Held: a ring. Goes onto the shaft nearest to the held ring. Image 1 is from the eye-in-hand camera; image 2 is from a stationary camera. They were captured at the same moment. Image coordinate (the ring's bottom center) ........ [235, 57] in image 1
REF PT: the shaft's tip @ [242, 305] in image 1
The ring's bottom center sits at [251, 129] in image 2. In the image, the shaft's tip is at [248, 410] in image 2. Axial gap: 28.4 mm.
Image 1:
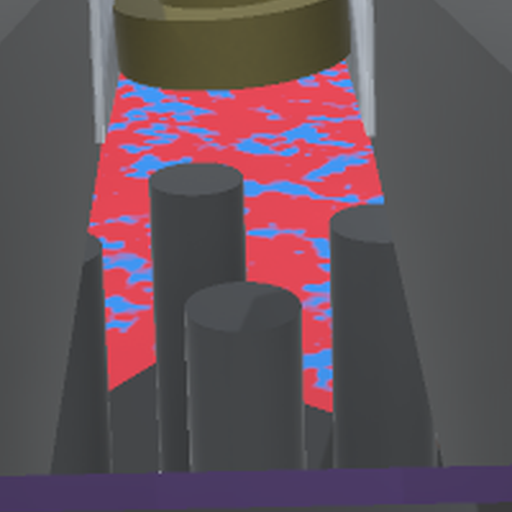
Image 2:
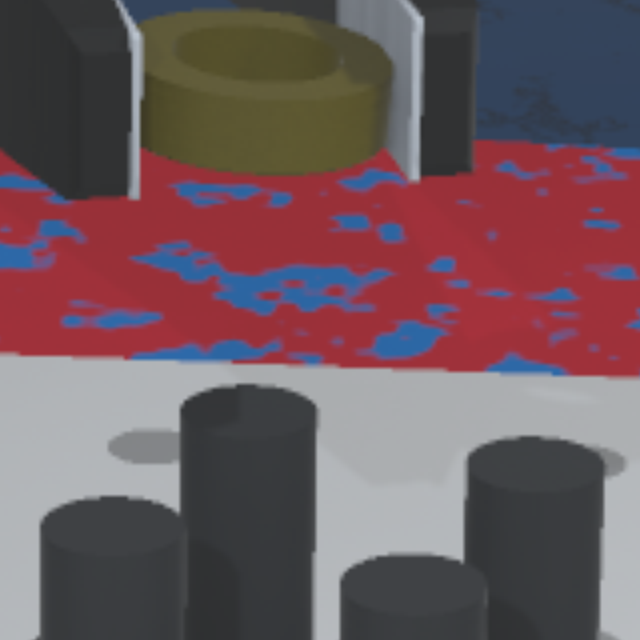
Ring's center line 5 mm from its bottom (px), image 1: [231, 12]
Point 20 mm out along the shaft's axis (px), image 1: [237, 132]
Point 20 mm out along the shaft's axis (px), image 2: [250, 214]
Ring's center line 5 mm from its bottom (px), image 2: [255, 78]
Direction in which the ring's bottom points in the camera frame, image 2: [-0.11, 0.93, 0.36]
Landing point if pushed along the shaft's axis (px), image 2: [248, 410]
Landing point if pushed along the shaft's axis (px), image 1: [243, 306]
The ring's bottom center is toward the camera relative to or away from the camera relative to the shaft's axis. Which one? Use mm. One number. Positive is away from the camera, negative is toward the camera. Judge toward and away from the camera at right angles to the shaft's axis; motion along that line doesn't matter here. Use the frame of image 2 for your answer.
0
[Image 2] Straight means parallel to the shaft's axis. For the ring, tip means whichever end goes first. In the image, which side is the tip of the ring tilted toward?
Left
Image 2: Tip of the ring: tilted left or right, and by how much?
Left by 4°
